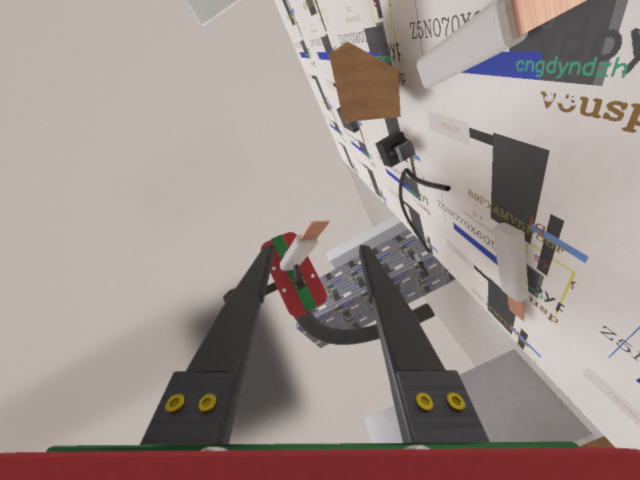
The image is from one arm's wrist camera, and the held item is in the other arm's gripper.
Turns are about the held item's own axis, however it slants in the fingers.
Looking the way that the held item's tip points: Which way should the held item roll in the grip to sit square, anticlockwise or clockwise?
Clockwise

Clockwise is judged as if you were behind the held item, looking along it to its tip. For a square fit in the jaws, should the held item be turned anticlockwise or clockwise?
Clockwise

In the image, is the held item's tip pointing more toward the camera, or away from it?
Toward
